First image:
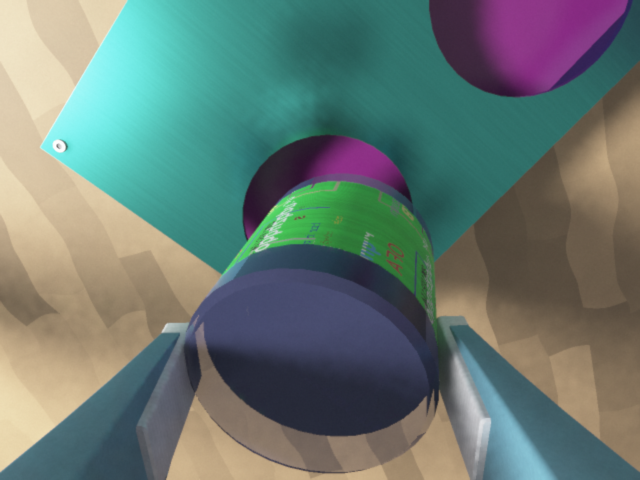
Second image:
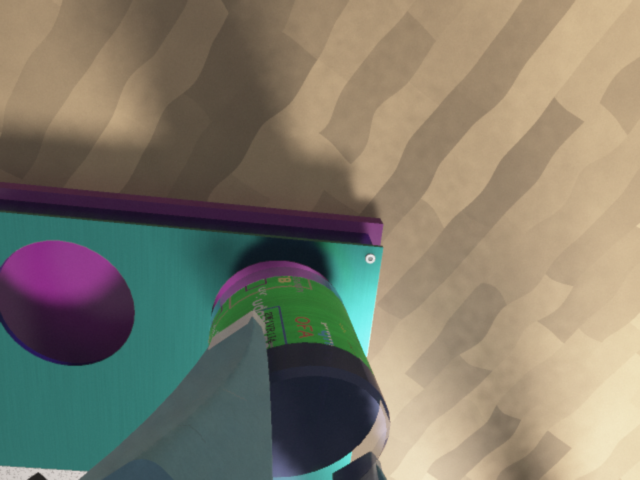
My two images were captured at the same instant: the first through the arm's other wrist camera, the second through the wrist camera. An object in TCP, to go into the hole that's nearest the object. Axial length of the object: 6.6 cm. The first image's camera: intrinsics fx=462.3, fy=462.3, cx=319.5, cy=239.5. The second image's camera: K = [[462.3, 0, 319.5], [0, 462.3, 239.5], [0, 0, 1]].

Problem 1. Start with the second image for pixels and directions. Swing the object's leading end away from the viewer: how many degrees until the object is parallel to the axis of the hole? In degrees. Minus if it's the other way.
+5

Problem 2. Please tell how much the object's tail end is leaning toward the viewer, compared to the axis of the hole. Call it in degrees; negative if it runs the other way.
-5

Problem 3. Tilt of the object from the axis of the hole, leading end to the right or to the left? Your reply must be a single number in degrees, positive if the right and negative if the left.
-10

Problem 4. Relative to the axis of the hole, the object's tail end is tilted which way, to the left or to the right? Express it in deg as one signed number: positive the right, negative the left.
+10

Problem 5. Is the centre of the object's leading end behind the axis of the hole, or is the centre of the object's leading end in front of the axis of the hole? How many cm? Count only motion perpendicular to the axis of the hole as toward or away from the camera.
In front, 0.87 cm

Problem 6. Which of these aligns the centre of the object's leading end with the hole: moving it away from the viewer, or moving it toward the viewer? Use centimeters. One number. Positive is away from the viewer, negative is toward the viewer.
+0.87

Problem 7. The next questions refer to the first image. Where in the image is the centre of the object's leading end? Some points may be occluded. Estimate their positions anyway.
[346, 253]

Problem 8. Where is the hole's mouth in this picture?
[327, 221]

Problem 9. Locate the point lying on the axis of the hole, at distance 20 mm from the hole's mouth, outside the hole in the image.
[328, 241]

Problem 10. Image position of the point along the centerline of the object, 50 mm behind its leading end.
[317, 343]

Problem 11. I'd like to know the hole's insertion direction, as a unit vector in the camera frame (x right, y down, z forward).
[0.01, -0.38, 0.93]

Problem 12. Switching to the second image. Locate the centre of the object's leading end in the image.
[279, 324]

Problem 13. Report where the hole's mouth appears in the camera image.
[278, 323]

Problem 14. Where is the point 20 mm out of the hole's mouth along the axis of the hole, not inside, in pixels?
[275, 345]

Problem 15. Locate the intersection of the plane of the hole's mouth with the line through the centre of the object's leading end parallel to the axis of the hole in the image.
[281, 307]

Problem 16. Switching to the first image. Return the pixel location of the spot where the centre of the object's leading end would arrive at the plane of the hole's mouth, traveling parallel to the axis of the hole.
[344, 235]

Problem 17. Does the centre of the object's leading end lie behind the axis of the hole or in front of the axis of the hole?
Behind

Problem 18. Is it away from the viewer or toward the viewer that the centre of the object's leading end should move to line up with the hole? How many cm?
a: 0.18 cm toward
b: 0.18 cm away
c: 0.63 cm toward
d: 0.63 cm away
c
